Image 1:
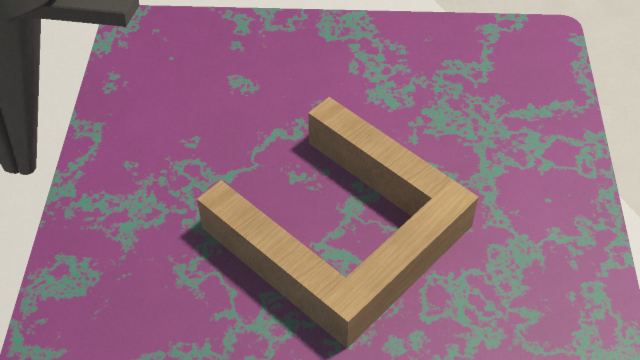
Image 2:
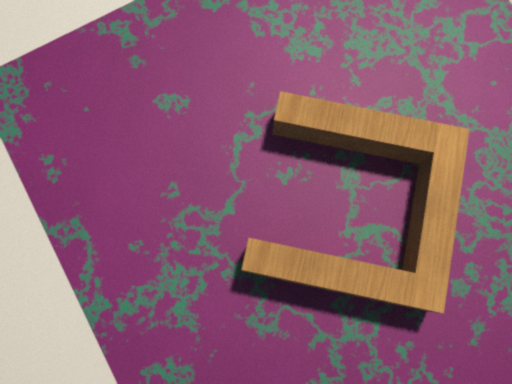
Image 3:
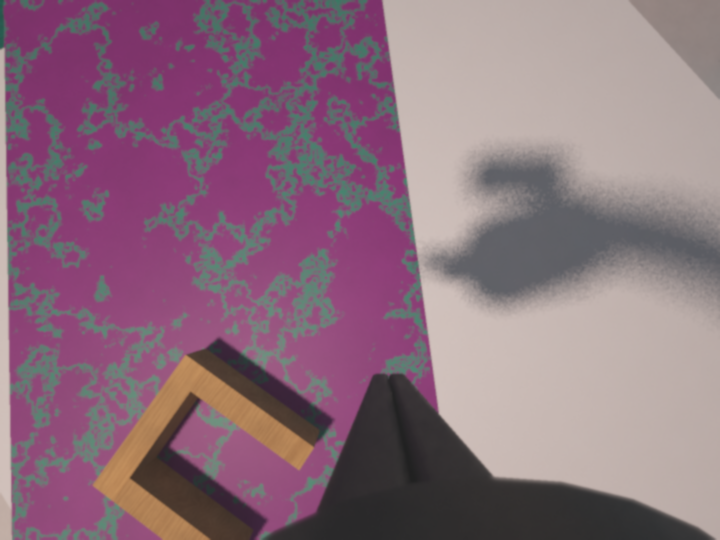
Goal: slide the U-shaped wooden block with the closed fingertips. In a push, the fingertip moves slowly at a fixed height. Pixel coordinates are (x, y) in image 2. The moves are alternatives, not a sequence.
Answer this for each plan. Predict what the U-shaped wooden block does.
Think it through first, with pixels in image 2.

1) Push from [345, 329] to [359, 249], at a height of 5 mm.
Center of mass: [372, 205]
Looking along the push, its line passes 2 mm left of the center of mass.
That leaves almost no lever to turn it.
Answer: It slides along with almost no turn.

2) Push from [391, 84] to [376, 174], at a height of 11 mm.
Center of mass: [372, 205]
Looking along the push, its line passes 1 mm right of the center of mass.
That leaves almost no lever to turn it.
Answer: It slides along with almost no turn.

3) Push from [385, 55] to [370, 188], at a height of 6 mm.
Center of mass: [372, 205]
Looking along the push, its line passes 1 mm right of the center of mass.
That leaves almost no lever to turn it.
Answer: It slides along with almost no turn.
